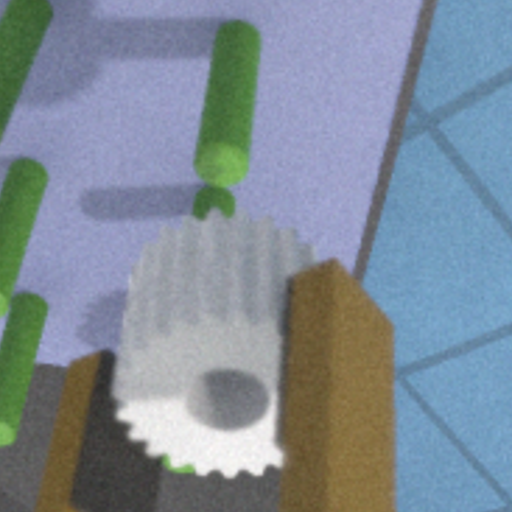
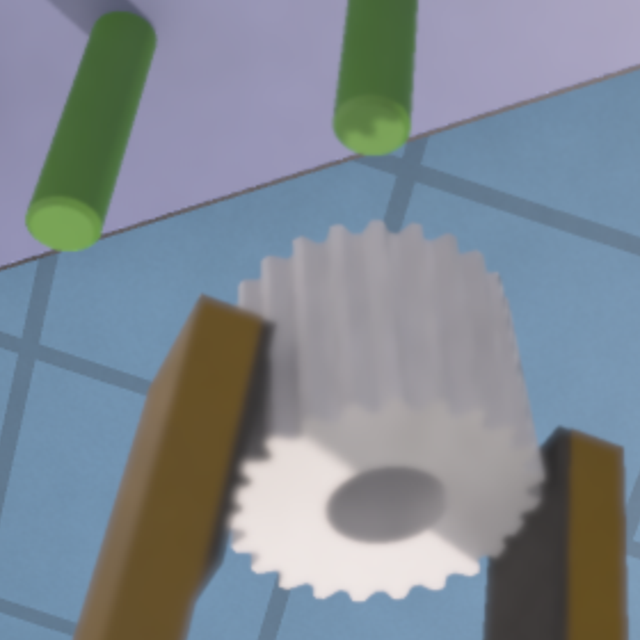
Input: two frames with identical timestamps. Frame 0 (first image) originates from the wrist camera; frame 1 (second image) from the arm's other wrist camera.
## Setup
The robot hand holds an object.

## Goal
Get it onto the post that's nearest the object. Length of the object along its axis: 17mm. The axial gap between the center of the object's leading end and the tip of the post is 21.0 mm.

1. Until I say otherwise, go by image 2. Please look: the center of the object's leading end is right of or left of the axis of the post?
Right

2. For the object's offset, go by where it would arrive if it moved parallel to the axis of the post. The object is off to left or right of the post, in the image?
Right

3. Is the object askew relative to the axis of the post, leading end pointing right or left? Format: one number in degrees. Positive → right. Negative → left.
-7

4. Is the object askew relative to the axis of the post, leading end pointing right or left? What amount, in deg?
7° left

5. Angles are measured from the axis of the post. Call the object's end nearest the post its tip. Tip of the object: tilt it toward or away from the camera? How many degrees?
Toward, 2°

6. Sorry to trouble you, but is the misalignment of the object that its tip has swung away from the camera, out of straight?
Yes

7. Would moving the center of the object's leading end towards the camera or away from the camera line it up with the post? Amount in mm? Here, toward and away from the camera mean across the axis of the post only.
2.5 mm towards

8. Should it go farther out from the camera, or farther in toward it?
Farther in toward the camera, 2.5 mm.
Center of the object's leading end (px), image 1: [230, 291]
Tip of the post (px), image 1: [220, 168]
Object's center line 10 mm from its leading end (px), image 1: [228, 352]
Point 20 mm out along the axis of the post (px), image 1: [205, 281]
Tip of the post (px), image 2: [371, 130]
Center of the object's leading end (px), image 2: [369, 326]
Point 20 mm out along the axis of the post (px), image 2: [356, 293]
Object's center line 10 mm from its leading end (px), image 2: [379, 425]
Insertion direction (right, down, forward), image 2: [-0.04, -0.62, 0.78]
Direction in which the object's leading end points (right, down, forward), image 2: [-0.17, -0.61, 0.78]
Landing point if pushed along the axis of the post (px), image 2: [383, 152]
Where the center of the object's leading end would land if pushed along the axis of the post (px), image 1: [242, 172]

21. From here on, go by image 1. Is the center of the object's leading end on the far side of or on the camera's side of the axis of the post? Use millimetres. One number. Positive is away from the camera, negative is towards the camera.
0.2
